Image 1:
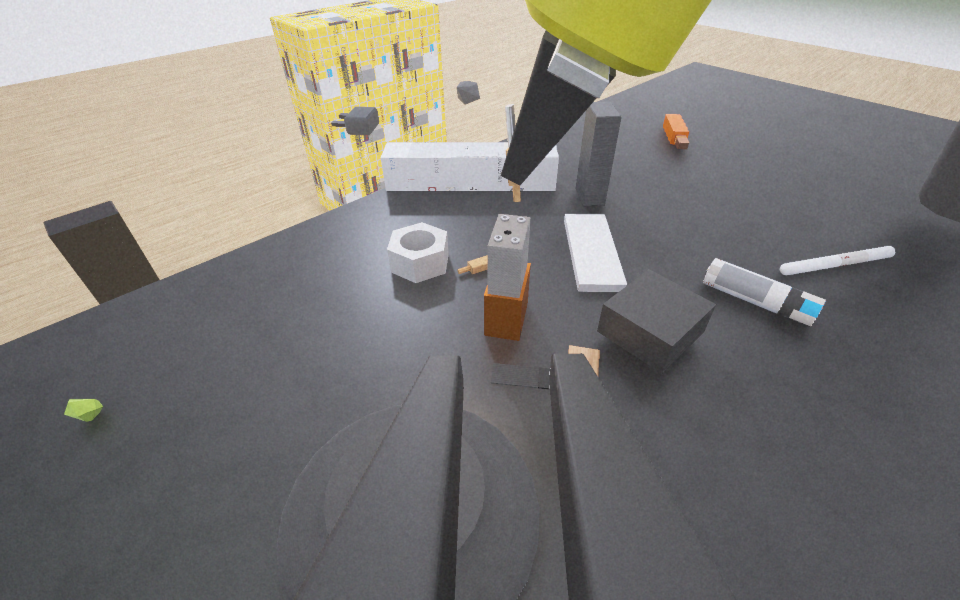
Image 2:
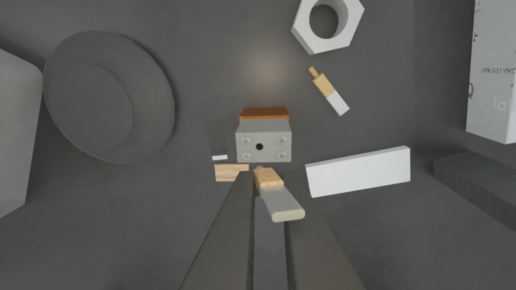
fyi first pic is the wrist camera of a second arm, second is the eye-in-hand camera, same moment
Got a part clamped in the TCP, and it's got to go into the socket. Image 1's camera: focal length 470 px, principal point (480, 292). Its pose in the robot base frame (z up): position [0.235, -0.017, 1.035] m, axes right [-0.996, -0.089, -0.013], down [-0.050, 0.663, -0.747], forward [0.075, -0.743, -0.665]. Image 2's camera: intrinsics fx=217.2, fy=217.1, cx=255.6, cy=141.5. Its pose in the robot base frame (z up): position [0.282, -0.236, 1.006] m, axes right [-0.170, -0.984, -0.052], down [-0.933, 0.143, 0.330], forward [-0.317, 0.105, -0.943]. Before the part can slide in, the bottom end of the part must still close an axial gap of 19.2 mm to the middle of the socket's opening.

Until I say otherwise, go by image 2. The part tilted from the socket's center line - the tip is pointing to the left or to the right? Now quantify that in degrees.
Left, 12°
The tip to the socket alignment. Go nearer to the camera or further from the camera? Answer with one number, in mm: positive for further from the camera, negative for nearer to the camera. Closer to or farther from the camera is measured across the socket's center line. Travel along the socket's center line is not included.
-4.1
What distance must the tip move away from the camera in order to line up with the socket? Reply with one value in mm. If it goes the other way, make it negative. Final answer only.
-4.1
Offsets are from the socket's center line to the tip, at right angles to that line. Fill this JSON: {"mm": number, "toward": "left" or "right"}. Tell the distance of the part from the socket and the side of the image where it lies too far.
{"mm": 1.1, "toward": "right"}
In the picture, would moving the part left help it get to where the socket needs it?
Yes
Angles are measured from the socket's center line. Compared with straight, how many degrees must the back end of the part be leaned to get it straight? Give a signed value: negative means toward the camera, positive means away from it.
+11°
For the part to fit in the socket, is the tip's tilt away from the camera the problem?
Yes
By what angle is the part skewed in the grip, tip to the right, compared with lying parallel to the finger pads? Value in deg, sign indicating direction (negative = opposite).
-12
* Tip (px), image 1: (517, 201)
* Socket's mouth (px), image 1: (507, 232)
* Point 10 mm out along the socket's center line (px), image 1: (508, 216)
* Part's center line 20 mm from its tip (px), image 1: (513, 160)
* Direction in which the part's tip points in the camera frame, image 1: [0.11, 0.88, 0.45]
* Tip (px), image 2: (259, 169)
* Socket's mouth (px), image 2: (259, 146)
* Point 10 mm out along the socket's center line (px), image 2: (258, 153)
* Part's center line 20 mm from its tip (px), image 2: (268, 183)
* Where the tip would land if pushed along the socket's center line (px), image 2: (260, 153)
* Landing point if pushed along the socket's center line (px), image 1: (515, 232)
